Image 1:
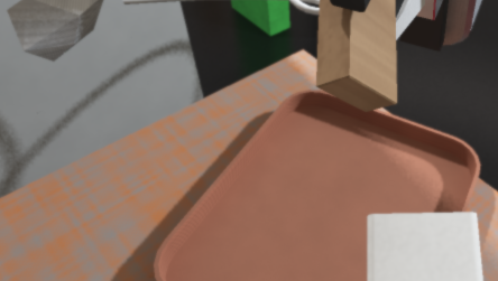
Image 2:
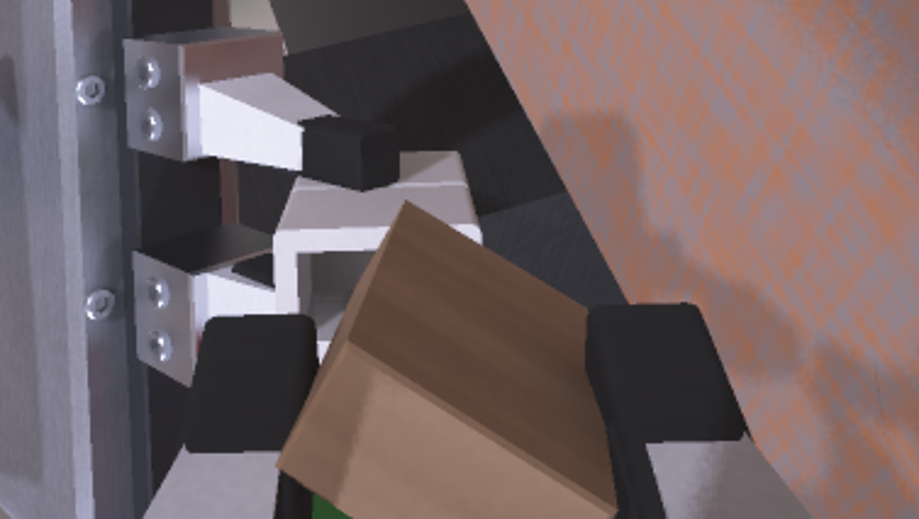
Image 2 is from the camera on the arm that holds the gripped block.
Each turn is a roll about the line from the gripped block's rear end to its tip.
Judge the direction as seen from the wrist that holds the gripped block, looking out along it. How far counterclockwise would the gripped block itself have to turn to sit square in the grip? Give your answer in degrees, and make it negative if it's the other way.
31.5
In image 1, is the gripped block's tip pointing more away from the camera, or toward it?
toward
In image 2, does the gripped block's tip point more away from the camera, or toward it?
away
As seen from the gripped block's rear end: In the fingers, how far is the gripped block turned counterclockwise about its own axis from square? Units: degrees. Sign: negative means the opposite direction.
-31.5
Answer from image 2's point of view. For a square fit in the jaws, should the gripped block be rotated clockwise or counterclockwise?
counterclockwise
